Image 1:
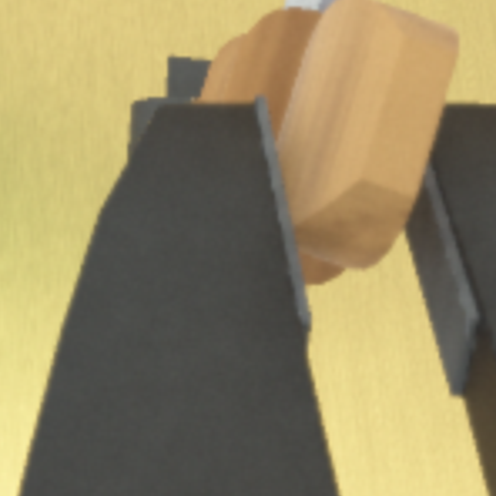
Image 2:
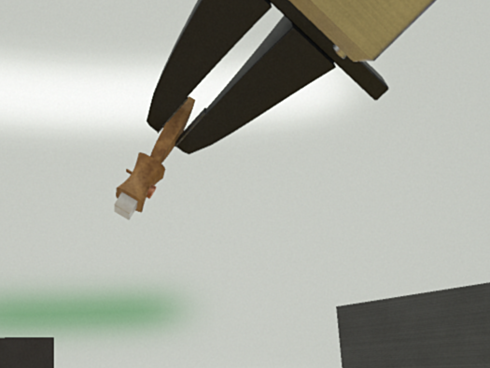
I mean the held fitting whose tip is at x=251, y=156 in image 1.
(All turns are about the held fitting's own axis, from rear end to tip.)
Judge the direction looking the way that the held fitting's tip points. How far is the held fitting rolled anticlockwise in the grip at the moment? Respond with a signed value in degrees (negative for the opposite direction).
-19.5
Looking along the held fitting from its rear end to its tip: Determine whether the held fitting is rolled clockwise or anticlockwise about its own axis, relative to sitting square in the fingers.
clockwise
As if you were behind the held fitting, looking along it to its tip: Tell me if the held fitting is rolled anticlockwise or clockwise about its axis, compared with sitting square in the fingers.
clockwise
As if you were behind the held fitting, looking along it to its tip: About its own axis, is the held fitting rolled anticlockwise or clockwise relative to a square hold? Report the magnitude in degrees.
clockwise, 19.5 degrees
